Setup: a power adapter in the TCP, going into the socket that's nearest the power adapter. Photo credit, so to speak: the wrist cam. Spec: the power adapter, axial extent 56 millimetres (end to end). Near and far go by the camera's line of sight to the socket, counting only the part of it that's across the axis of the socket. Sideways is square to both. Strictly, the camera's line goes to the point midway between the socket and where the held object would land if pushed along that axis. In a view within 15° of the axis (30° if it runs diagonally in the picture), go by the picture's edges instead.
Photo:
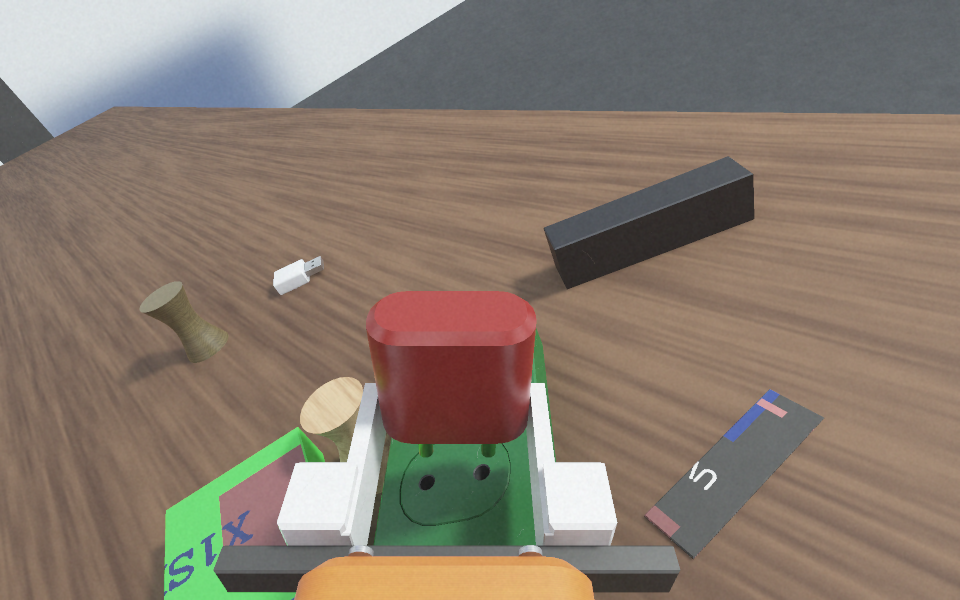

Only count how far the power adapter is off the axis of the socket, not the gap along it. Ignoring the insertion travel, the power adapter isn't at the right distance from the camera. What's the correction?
Move it farther from the camera.
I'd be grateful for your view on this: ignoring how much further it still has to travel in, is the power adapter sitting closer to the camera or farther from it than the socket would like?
closer
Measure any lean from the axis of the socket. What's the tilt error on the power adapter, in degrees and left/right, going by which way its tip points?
17.3° left
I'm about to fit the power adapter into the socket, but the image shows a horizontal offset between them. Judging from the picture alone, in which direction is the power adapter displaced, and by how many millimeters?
Right, 5 mm.
